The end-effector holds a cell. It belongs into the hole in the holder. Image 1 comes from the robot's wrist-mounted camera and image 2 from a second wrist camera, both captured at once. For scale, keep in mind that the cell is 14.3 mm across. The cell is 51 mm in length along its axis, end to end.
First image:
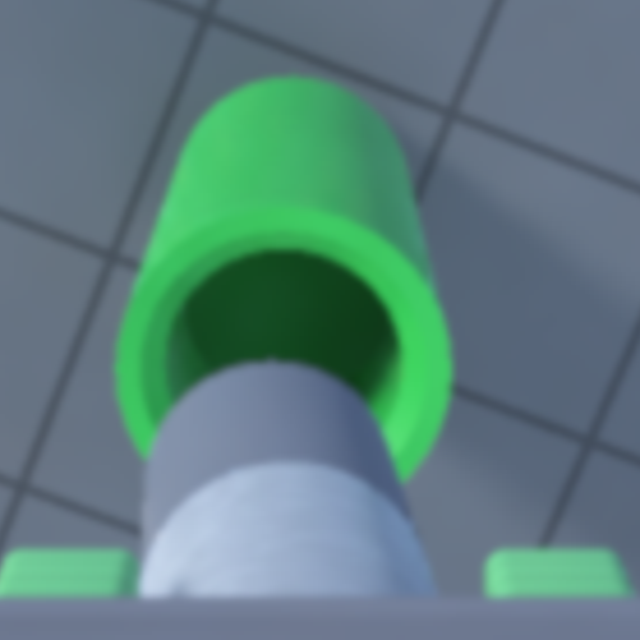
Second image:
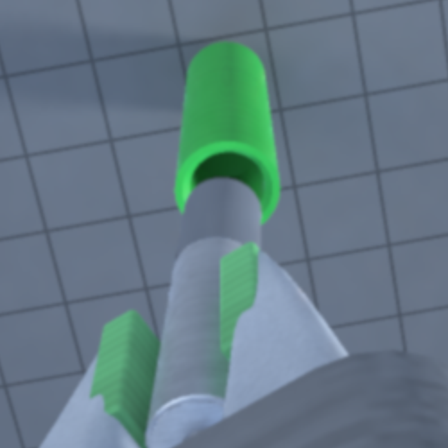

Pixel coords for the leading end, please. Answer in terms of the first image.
(269, 480)
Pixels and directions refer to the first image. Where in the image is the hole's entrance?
(283, 371)
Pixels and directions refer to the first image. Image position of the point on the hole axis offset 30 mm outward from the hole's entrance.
(274, 544)
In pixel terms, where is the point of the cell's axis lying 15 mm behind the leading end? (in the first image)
(282, 579)
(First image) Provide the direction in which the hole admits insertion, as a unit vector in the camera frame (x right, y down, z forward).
[0.00, -0.17, 0.98]
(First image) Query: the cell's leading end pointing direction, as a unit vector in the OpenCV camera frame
[-0.06, -0.17, 0.98]
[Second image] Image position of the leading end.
(222, 211)
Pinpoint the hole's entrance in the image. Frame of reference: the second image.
(227, 189)
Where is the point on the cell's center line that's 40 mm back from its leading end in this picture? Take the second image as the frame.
(207, 381)
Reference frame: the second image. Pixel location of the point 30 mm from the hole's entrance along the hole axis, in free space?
(229, 284)
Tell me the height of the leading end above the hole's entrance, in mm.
12.4 mm
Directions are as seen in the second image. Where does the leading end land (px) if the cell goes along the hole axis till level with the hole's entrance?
(222, 177)
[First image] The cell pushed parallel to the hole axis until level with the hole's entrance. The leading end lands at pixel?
(273, 415)
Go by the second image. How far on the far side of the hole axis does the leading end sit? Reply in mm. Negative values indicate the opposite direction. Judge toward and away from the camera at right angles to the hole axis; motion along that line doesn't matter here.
-2.8
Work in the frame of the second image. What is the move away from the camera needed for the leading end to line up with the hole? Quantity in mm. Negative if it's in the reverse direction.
2.8
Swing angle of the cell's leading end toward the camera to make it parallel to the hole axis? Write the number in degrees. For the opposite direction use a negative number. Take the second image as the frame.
-2.1
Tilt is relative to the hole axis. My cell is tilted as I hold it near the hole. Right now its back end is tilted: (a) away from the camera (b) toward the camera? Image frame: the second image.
a
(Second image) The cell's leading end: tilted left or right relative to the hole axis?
Right
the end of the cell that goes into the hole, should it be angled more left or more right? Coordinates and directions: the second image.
left
